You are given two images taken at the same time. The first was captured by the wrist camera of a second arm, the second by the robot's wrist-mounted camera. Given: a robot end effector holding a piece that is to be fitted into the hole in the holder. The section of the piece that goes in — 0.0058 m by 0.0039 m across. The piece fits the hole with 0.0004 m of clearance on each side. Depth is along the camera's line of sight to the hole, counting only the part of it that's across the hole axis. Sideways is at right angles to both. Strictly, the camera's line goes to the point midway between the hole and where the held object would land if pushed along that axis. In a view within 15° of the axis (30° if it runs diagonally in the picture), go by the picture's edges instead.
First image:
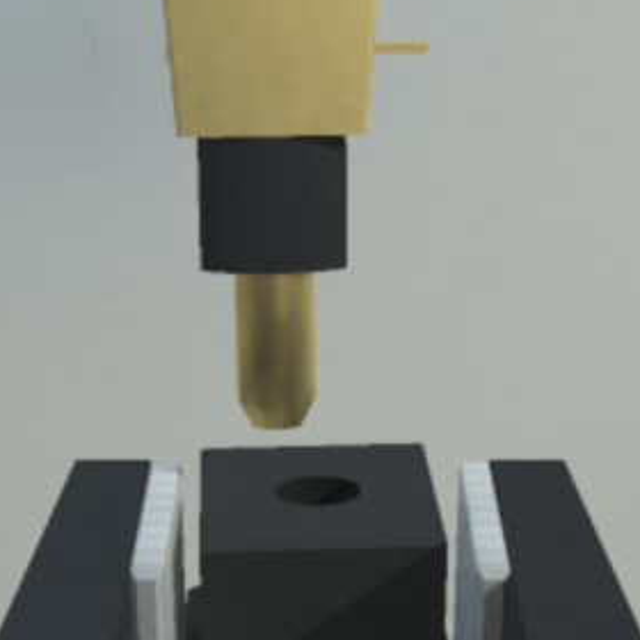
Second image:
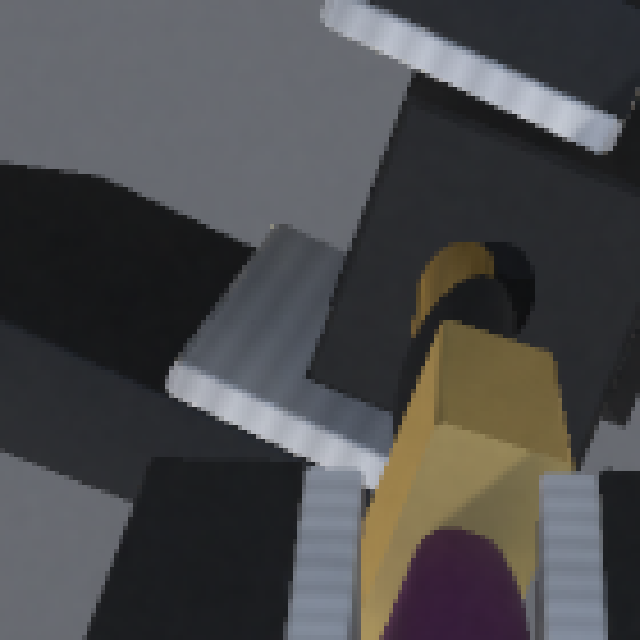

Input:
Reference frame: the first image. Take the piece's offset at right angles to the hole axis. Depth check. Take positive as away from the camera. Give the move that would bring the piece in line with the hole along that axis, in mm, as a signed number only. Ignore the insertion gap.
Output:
+2
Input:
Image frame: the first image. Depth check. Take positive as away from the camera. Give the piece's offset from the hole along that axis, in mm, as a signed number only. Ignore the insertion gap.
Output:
-2
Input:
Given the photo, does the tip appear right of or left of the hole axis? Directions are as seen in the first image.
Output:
left
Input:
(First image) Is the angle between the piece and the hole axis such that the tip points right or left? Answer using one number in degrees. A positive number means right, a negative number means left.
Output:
0.6
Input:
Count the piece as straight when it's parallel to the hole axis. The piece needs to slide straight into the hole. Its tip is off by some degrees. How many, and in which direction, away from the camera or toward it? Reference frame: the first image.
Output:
11.2 degrees, toward the camera.
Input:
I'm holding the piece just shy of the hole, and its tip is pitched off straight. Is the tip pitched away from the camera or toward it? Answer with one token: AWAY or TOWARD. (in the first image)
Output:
TOWARD
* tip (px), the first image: [276, 425]
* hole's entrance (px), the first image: [317, 490]
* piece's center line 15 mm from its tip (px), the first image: [273, 220]
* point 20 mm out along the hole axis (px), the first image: [317, 240]
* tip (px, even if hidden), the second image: [456, 274]
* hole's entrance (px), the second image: [490, 296]
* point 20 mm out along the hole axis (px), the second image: [413, 436]
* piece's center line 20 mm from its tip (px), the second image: [452, 446]
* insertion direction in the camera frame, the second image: [0.18, -0.31, 0.93]
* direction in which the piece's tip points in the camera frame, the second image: [0.00, -0.37, 0.93]
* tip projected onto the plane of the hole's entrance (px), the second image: [479, 235]
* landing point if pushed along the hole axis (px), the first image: [277, 502]
